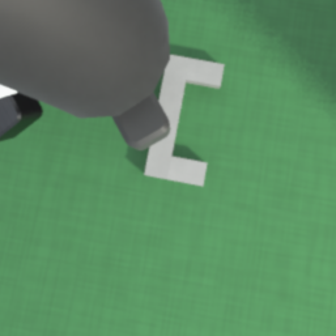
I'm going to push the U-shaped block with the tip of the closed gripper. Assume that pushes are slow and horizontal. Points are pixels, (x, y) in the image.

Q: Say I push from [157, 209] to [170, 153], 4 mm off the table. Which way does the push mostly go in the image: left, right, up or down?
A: up

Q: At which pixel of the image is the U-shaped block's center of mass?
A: [178, 118]

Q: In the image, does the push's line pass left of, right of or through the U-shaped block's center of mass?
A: Through it

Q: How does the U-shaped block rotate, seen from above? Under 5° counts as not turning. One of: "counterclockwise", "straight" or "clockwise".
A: straight
